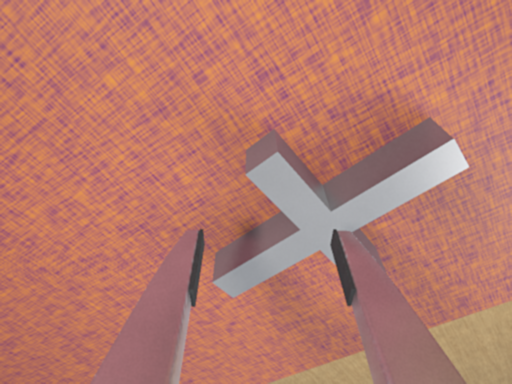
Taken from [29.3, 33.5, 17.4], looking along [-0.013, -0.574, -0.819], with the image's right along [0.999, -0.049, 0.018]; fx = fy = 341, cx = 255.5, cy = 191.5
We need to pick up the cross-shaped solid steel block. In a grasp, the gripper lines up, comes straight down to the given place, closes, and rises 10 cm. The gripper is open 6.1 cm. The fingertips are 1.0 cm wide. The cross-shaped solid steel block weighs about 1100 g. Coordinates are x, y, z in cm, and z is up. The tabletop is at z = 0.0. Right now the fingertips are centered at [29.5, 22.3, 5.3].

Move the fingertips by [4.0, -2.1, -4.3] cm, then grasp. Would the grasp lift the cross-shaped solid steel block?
Yes
